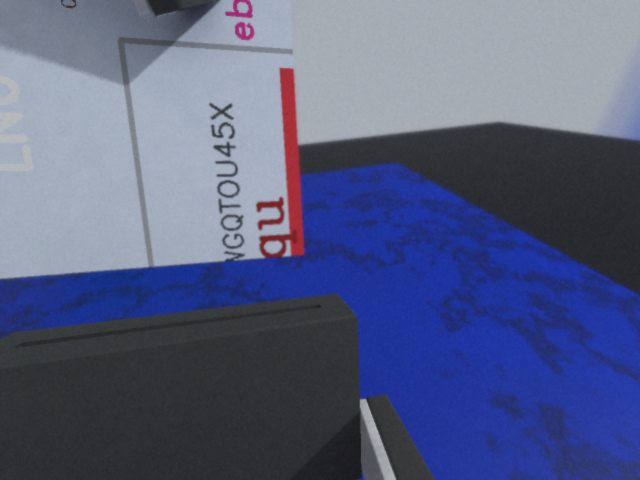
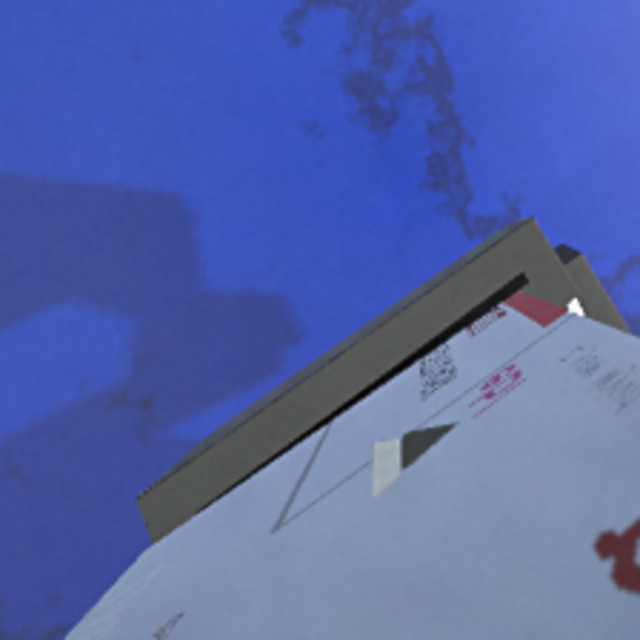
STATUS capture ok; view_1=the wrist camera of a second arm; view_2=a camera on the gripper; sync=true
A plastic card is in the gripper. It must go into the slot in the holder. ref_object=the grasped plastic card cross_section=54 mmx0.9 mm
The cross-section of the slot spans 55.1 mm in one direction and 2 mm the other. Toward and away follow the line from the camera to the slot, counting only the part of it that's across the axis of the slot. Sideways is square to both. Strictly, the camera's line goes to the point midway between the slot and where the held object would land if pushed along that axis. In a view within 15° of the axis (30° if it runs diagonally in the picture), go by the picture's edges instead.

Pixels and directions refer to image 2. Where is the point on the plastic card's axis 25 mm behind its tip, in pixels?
(326, 466)

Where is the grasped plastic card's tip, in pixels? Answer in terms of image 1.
(165, 266)

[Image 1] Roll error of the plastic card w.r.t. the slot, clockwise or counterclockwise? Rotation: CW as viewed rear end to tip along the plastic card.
clockwise

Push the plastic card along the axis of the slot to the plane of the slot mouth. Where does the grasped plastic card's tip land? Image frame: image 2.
(357, 396)

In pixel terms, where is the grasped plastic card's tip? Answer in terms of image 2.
(349, 413)

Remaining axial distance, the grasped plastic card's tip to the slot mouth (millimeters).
11.8 mm

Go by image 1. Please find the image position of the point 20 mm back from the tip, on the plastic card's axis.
(152, 159)

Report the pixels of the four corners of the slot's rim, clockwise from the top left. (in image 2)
(197, 511), (521, 272), (527, 283), (203, 525)

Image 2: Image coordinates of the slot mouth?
(375, 389)

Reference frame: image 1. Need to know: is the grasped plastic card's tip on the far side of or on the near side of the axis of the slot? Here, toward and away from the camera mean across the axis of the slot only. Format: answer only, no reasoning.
far side

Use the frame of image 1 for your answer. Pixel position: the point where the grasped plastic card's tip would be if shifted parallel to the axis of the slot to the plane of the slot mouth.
(173, 323)

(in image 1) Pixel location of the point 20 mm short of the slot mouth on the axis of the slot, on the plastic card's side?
(174, 223)

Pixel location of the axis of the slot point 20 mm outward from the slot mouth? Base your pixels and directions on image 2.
(365, 418)

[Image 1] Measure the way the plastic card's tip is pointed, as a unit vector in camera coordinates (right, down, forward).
[0.05, 0.99, 0.13]

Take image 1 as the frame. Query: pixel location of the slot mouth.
(186, 323)

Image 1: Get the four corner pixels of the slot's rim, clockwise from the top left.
(13, 348), (24, 342), (317, 304), (319, 307)
